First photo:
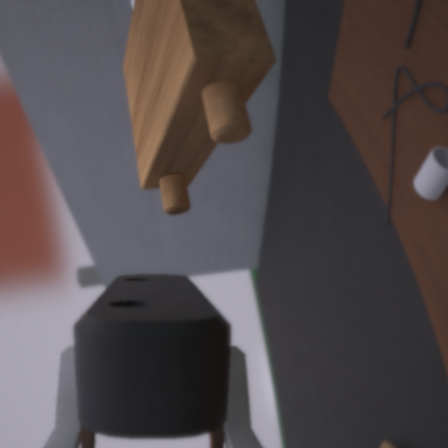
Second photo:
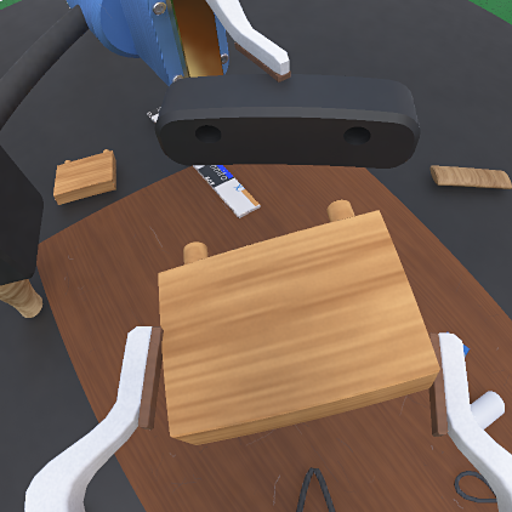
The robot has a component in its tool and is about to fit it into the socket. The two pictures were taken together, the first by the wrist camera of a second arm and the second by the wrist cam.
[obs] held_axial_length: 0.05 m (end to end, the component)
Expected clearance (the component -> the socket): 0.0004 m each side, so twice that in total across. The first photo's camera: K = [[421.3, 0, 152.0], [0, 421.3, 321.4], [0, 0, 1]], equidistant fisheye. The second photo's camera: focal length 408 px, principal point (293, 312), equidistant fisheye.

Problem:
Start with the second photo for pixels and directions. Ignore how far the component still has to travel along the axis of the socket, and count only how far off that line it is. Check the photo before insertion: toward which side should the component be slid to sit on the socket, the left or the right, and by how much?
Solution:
The right, 3 mm
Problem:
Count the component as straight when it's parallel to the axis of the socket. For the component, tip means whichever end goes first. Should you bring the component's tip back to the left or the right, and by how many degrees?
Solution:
The right, 12.2°
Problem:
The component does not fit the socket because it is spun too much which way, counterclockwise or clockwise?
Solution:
counterclockwise
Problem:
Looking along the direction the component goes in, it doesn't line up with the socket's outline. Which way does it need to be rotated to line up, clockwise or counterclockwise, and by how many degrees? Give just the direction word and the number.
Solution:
clockwise 10.0
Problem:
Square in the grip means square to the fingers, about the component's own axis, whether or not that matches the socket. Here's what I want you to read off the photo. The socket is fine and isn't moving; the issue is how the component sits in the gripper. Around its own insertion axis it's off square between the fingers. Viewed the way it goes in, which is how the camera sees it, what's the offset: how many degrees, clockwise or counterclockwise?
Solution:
11.0 degrees counterclockwise
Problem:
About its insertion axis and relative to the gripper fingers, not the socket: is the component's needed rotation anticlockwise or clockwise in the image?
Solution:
clockwise
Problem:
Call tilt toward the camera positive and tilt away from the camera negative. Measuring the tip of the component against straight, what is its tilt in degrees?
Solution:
-9.2°
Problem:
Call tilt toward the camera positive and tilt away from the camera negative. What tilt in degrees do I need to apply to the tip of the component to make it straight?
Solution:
+9.2°
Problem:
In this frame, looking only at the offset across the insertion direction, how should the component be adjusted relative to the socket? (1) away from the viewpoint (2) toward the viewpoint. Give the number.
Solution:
2
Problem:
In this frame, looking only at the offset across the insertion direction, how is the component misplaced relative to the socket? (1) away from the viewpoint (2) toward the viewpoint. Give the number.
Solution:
1
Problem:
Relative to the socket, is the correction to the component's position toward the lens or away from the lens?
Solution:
Toward the lens
